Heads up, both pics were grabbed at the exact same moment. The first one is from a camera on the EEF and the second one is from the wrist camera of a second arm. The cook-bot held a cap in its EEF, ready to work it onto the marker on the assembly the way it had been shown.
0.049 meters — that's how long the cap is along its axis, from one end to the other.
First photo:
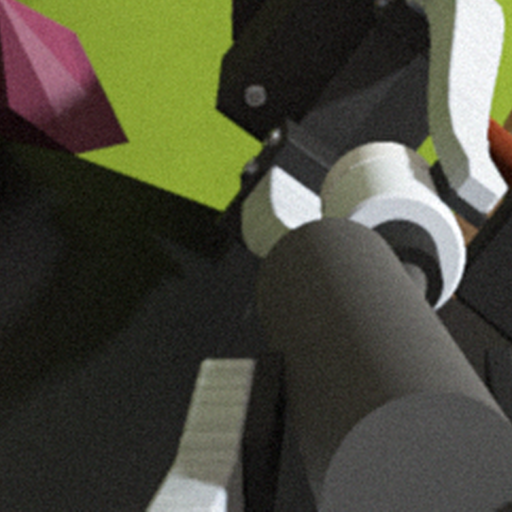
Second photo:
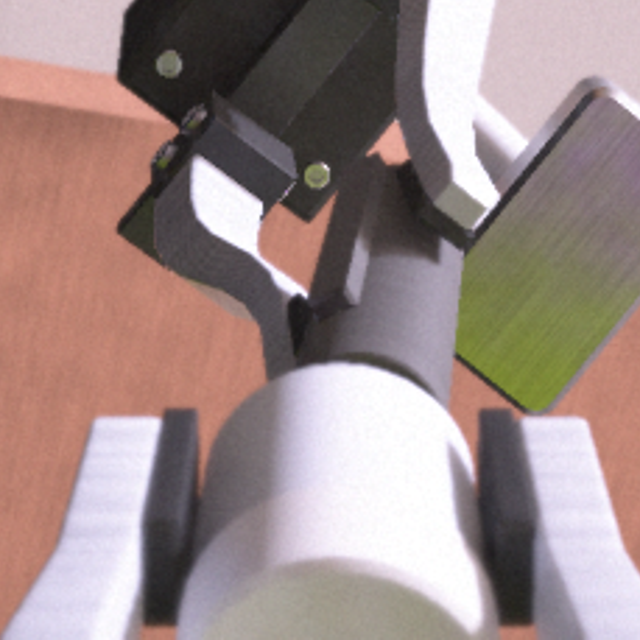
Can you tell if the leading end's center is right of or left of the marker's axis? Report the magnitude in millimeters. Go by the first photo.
8.9 mm left
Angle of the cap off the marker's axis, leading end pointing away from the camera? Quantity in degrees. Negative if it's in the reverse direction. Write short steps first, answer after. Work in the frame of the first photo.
If it were straight, the cap would be seen about 21° from end-on
It's seen about 20° from end-on
Its tail end leans 21 - 20 = 1° toward the camera, so its leading end points away from the camera
Answer: 1
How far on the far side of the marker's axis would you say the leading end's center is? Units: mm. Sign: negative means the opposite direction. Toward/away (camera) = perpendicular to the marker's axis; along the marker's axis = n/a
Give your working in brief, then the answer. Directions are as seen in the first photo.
Leading end at (328, 288), marker at (409, 303)
Gap along the axis ≈ 25.5 mm
Pushed straight on, it lands at (318, 213)
Its miss has a component of 107.9 px toward the camera
Scale that way ≈ 7.51 px/mm
Offset = 107.9 / 7.51 = 14.4 mm
Answer: -14.4
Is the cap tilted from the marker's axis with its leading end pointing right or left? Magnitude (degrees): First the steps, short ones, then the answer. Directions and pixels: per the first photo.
Leading end at (328, 288)
30 mm back along its center line: (379, 395)
If it were straight, that would be at (345, 416)
The difference has a component of 38.0 px right
At about 11.61 px/mm, that's 38.0 / 11.61 = 3.3 mm
Its tail end leans asin(3.3 / 30) = 6° that way, so its leading end points left
Answer: 6° left
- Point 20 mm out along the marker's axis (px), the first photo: (428, 370)
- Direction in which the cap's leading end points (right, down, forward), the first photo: [-0.20, -0.10, 0.97]
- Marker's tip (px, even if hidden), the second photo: (338, 385)
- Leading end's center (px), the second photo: (363, 427)
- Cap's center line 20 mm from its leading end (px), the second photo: (381, 332)
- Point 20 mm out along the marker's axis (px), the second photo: (338, 286)
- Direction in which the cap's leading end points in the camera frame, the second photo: [-0.11, 0.26, -0.96]
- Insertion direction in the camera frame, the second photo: [0.00, 0.22, -0.98]
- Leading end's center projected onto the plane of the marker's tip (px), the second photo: (368, 573)
